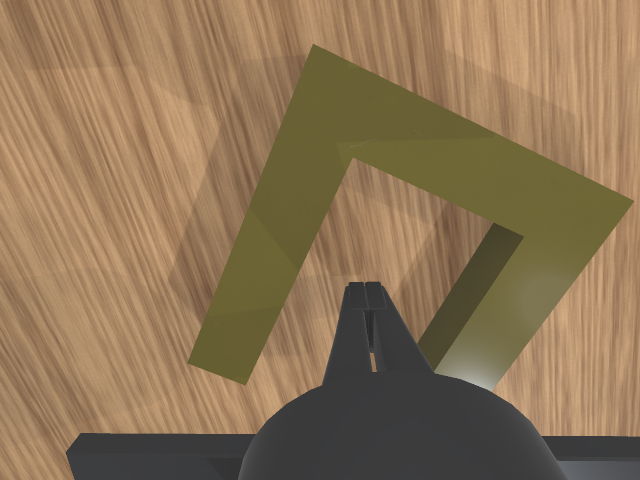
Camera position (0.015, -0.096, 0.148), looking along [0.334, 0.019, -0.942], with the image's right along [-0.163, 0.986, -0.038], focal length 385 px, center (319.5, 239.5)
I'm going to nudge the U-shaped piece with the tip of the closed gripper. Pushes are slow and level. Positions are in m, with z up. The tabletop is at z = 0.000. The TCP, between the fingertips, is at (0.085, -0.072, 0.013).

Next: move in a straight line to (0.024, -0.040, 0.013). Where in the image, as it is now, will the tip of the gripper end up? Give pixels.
(492, 159)

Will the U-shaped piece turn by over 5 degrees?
No
